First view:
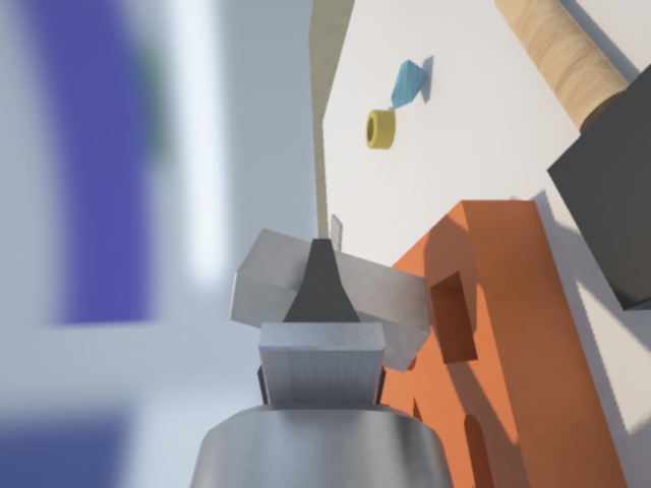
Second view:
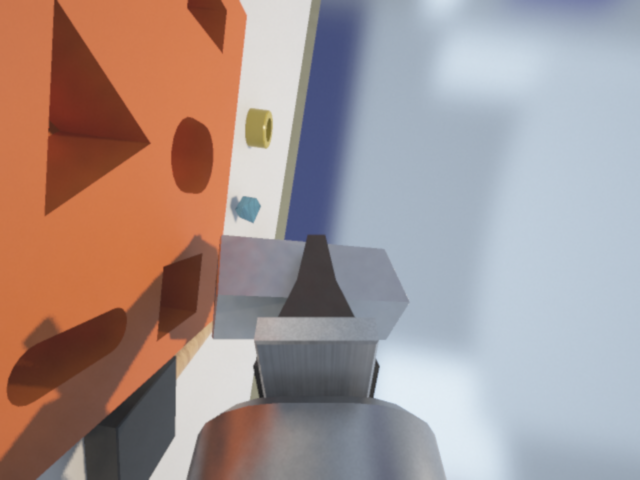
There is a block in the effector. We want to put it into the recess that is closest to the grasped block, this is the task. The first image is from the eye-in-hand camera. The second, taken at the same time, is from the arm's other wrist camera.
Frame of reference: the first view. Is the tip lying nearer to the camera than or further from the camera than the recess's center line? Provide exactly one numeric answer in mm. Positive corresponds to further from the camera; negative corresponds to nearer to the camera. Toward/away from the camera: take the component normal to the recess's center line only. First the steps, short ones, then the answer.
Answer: The first view: tip at (415, 323), recess at (450, 319)
The second view: tip at (215, 285), recess at (182, 292)
Let g be the gap along the axis, d the offset away from the first view's camera, and s the offset downward in the first view
s ≈ 1.0 mm
In the first view it looks 12.8 mm out along the axis: 0.88 g + 0.48 d = 12.8
In the second view it looks -4.3 mm across the axis (down is positive): -0.98 d + 0.18 s = -4.3
Solving: g = 12.1 mm, d = 4.6 mm
=> 4.6
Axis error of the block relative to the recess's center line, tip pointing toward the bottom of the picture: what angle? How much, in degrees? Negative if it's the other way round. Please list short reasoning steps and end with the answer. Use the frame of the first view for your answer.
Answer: Tip at (415, 323)
50 mm back along its center line: (290, 285)
If it were straight, that would be at (284, 330)
The difference has a component of 45.7 px toward the top of the picture
At about 2.74 px/mm, that's 45.7 / 2.74 = 16.7 mm
Its rear end leans asin(16.7 / 50) = 20° that way, so its tip points toward the bottom of the picture
=> 20
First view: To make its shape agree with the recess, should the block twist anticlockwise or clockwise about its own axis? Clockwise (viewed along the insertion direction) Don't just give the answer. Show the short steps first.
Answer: Across its tip, its midline runs from (404, 341) to (427, 304)
Matched to the recess, that would run from (405, 328) to (427, 318)
So it's rolled about 32° anticlockwise
=> Clockwise
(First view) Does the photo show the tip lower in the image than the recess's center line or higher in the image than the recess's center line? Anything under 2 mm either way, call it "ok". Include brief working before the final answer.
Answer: Tip at (415, 323), recess at (450, 319)
Gap along the axis ≈ 12.1 mm
Pushed straight in, it lands at (445, 322)
Its miss has a component of 2.7 px toward the bottom of the picture
Scale that way ≈ 2.7 px/mm
Offset = 2.7 / 2.7 = 1.0 mm
=> ok
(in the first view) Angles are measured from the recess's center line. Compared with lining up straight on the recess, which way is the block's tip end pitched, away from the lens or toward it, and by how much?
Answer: Toward the lens, 4°
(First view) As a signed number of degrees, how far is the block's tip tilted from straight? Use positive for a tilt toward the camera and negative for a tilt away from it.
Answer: +4°
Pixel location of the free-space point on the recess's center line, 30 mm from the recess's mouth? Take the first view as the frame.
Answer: (373, 323)
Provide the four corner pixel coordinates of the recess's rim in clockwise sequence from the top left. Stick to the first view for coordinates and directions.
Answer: (429, 288), (458, 270), (478, 360), (443, 364)
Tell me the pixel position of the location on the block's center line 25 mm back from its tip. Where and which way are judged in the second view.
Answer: (284, 288)
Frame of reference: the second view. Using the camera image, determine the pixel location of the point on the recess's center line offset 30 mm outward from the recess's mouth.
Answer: (263, 305)
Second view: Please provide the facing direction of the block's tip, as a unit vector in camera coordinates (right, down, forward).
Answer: [-0.96, -0.08, -0.28]
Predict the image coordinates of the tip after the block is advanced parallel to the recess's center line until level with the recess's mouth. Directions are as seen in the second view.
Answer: (182, 280)
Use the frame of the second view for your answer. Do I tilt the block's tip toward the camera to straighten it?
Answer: No.
